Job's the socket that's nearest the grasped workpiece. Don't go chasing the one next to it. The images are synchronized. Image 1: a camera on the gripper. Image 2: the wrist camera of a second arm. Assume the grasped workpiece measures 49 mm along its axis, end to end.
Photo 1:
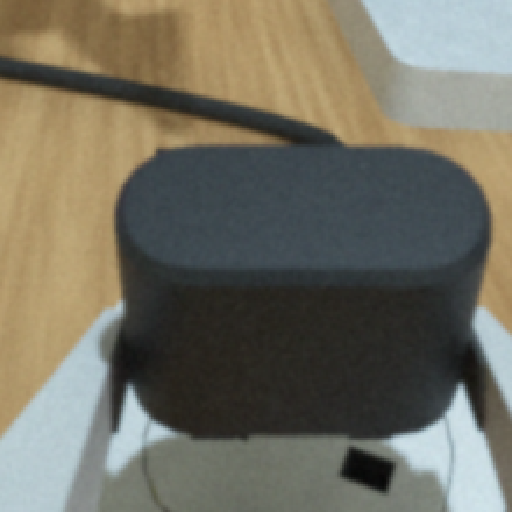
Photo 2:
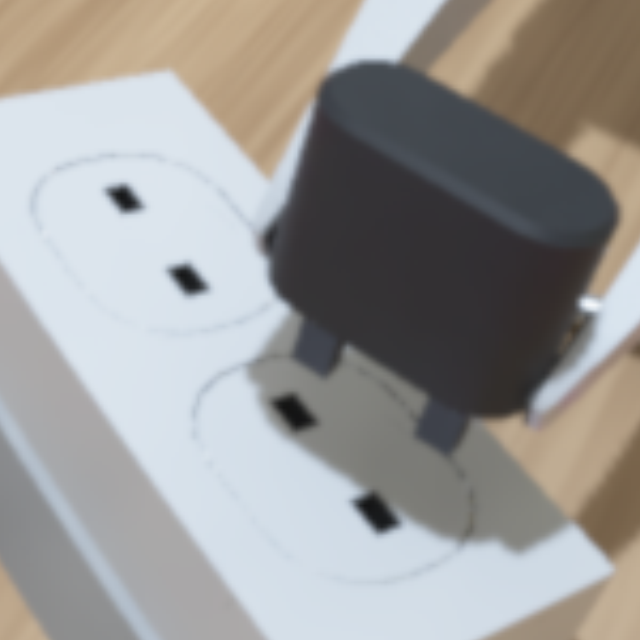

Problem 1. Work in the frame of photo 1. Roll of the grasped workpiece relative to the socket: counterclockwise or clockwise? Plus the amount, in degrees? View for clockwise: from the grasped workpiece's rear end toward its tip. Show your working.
Across its tip, its midline runs from (191, 428) to (390, 428)
Matched to the socket, that would run from (200, 394) to (387, 464)
So it's rolled about 22° counterclockwise
Final answer: Counterclockwise, 22°
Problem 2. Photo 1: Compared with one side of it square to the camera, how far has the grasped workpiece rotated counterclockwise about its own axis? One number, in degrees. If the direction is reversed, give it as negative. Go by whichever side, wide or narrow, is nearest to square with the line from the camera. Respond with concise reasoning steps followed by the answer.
Across its tip, its midline runs from (191, 428) to (390, 428)
Square to the camera, that would run from (191, 421) to (391, 435)
So it's rolled about 4° counterclockwise
Final answer: 4
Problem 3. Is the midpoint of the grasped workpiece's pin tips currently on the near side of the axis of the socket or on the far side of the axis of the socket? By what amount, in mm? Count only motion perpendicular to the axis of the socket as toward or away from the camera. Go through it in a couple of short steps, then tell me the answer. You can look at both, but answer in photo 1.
Photo 1: tip at (291, 428), socket at (298, 443)
Photo 2: tip at (374, 403), socket at (334, 461)
Let g be the gap along the axis, d the offset away from photo 1's camera, and s the offset to the right in photo 1
s ≈ -1.1 mm
In photo 1 it looks 1.9 mm out along the axis: 0.47 g + 0.88 d + 0.01 s = 1.9
In photo 2 it looks 10.2 mm out along the axis: 0.71 g - 0.66 d + 0.26 s = 10.2
Solving: g = 11.2 mm, d = -3.8 mm
Final answer: Near side, 3.8 mm
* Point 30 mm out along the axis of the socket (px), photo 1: (303, 328)
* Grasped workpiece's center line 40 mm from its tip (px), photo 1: (301, 251)
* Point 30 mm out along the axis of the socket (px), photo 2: (388, 318)
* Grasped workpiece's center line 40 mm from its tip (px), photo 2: (452, 194)
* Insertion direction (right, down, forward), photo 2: [-0.29, 0.76, 0.58]
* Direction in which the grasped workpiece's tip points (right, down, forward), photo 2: [-0.28, 0.76, 0.58]
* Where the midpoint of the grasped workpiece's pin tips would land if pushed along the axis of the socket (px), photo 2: (354, 453)
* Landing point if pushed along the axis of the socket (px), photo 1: (289, 468)
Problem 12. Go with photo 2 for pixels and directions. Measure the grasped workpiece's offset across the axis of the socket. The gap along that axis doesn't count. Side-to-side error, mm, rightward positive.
2.4 mm
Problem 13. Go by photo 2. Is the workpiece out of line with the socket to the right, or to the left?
right
